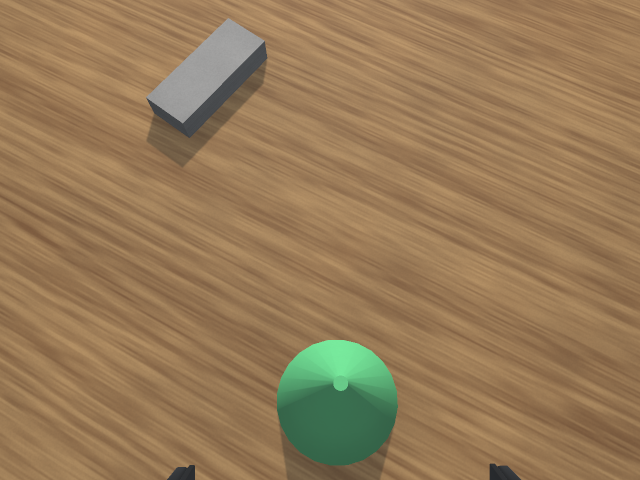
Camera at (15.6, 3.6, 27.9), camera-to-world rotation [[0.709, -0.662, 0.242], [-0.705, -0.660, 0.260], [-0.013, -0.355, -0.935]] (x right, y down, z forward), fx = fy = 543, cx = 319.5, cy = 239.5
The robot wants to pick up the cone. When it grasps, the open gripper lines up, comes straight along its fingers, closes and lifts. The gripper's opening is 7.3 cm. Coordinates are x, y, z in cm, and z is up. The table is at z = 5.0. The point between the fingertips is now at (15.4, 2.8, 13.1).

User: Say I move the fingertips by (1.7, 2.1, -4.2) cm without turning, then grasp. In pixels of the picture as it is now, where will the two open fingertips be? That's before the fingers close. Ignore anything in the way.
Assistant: (222, 385) and (437, 383)

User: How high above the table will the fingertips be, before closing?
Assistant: 3.9 cm

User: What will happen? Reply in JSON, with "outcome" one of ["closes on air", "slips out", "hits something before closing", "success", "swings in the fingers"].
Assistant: {"outcome": "success"}

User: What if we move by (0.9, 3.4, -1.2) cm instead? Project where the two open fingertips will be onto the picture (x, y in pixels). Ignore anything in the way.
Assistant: (152, 361) and (404, 359)

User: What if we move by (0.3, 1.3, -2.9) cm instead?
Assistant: (195, 433) and (434, 431)
